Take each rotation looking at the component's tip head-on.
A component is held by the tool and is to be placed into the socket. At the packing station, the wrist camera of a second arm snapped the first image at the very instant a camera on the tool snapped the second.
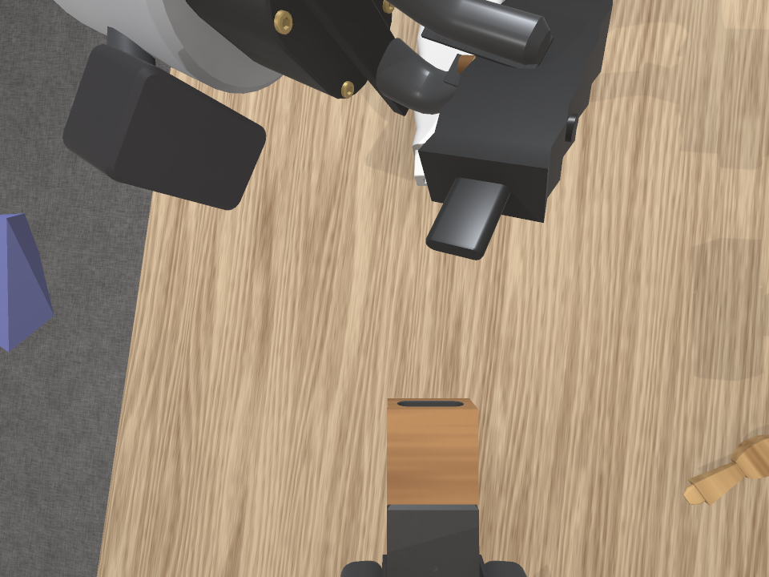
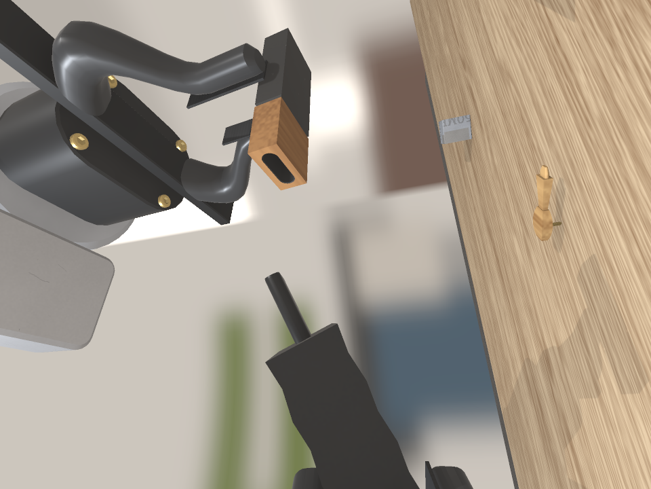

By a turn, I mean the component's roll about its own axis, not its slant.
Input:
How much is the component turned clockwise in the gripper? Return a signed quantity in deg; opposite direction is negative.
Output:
-4
